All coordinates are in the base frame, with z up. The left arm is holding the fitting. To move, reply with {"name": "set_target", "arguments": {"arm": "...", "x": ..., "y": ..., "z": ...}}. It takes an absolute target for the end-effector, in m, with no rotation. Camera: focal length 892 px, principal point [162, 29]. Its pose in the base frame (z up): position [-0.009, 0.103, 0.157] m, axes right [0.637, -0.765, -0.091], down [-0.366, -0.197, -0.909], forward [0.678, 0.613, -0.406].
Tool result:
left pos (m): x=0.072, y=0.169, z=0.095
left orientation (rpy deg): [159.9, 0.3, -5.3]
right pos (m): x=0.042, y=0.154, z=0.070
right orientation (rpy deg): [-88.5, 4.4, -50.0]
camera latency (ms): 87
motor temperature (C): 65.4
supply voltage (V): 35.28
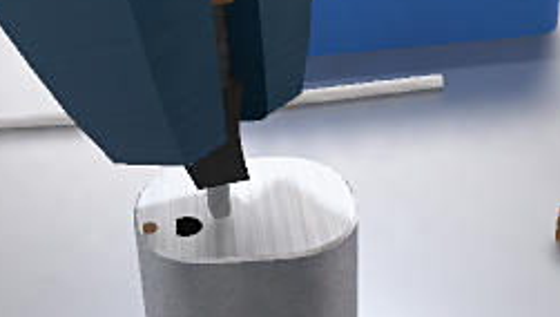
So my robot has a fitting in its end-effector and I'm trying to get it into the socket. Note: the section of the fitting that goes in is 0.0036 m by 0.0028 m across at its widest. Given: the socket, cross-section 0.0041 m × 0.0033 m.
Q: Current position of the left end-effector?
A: x=0.072, y=0.169, z=0.095
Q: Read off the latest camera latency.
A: 87 ms
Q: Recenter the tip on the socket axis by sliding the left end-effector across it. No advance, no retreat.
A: {"name": "set_target", "arguments": {"arm": "left", "x": 0.068, "y": 0.172, "z": 0.095}}
